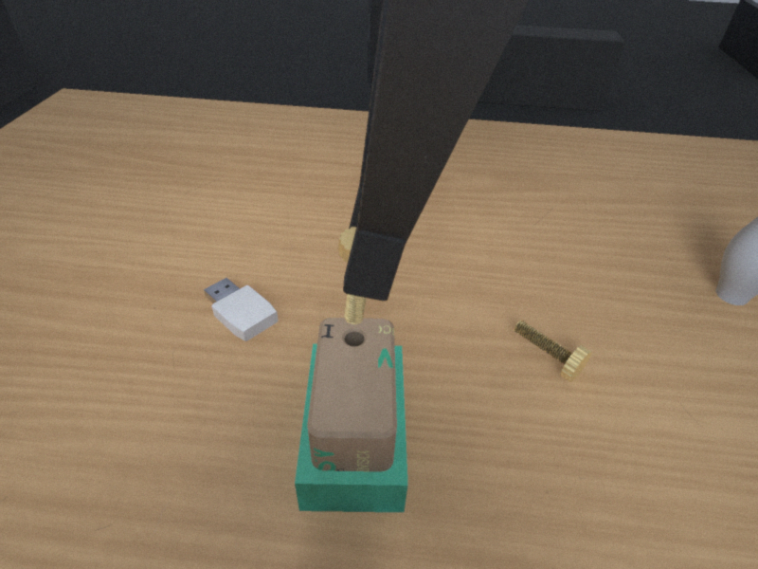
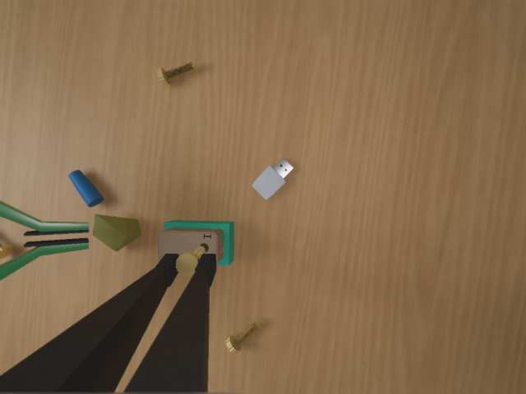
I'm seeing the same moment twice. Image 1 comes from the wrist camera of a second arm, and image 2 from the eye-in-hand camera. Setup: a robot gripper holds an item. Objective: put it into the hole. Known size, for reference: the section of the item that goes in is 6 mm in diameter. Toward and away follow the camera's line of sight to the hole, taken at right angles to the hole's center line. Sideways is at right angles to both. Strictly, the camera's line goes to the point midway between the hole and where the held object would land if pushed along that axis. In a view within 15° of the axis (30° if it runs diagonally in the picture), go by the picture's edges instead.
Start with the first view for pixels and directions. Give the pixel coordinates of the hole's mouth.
[354, 337]

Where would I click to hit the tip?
[353, 318]

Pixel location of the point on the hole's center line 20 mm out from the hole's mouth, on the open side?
[354, 291]

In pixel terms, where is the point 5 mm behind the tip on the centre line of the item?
[355, 306]

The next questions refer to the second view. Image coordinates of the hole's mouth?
[203, 248]

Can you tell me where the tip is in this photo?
[201, 249]

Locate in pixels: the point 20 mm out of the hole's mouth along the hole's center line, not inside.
[193, 254]

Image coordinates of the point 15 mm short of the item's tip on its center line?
[194, 257]

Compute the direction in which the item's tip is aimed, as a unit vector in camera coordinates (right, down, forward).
[0.07, -0.13, 0.99]

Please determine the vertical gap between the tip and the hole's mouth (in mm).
8.1

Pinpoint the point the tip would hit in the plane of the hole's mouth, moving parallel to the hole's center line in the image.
[204, 247]

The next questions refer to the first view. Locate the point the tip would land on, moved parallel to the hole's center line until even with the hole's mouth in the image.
[353, 335]

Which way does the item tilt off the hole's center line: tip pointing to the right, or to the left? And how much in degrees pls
6° left

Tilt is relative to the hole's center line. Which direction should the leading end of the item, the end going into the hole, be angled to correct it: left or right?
right

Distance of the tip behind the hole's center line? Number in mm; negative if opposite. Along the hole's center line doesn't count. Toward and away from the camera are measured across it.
0.7

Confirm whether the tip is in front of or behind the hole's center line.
Behind

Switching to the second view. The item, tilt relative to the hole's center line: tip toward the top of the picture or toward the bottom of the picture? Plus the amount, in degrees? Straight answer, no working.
7° up

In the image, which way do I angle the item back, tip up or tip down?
Tip down
